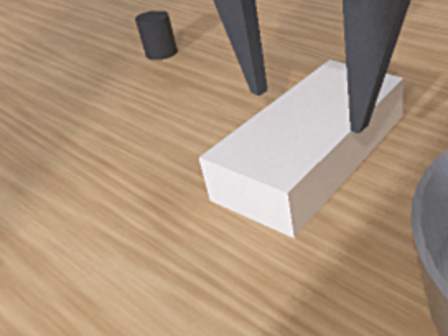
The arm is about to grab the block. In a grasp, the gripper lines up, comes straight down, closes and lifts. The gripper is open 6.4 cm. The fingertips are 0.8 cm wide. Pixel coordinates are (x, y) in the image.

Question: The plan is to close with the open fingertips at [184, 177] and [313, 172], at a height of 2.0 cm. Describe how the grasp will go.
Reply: A finger hits the block on the way in.
